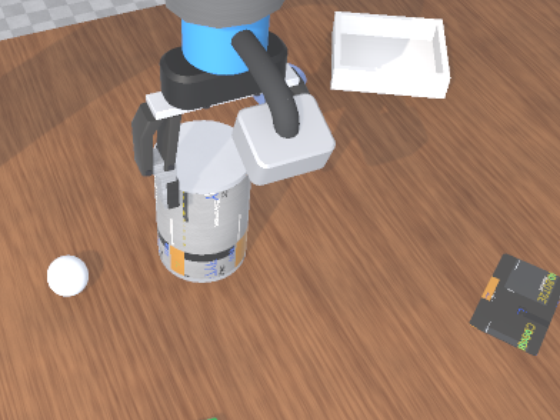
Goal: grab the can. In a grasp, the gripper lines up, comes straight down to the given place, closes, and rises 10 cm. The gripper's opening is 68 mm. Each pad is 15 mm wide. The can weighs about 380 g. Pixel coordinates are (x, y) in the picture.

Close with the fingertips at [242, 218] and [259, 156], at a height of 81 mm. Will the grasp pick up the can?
No
